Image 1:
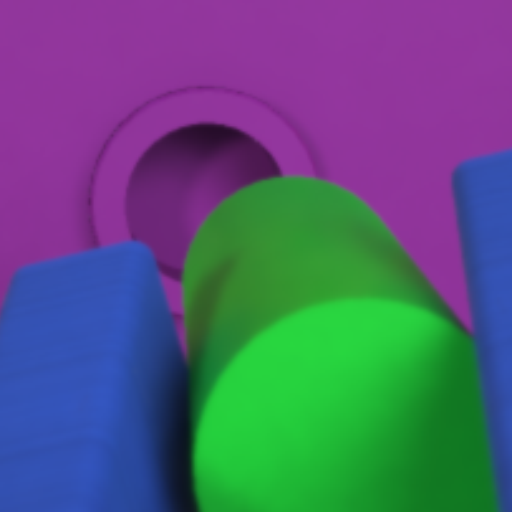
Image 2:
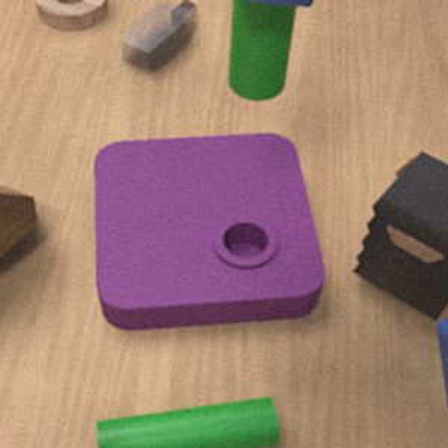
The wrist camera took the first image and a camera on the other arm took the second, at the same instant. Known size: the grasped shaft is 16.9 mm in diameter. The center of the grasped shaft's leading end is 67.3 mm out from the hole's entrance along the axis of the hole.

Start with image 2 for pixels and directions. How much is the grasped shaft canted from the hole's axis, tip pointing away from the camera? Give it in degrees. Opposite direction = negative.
2.6

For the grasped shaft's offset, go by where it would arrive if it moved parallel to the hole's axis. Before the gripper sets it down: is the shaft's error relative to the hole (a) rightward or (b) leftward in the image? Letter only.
b

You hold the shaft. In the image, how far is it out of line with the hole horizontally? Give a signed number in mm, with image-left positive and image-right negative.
+0.8 mm

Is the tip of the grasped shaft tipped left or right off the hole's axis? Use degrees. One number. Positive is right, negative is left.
-1.1

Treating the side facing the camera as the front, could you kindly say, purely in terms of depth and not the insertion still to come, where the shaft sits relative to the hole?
Behind it

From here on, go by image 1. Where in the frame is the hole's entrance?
(206, 204)

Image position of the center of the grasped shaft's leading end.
(292, 286)

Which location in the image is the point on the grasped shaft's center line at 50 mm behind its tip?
(348, 432)

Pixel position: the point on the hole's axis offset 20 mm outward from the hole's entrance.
(220, 226)

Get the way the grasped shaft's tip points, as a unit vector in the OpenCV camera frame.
[-0.08, -0.09, 0.99]

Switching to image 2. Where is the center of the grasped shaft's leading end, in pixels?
(256, 81)

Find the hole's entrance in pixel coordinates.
(245, 239)

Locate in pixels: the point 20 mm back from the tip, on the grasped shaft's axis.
(263, 18)

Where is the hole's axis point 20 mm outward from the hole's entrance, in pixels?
(248, 201)

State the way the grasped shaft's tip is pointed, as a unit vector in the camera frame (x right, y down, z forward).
[-0.03, 0.47, 0.88]

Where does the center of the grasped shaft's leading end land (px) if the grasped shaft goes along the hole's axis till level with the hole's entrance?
(243, 235)

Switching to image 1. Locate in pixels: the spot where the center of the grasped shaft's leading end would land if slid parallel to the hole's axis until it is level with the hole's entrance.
(225, 198)
